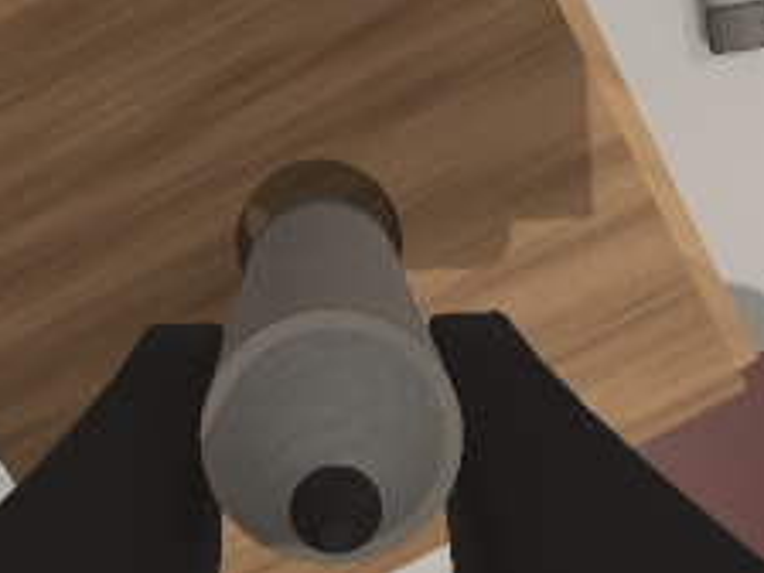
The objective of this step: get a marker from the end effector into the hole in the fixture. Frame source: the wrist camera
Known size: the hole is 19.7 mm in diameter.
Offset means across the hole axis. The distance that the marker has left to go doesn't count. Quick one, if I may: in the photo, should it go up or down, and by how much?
Up, 2.5 mm
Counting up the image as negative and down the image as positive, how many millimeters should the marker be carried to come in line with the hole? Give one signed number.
-2.5 mm
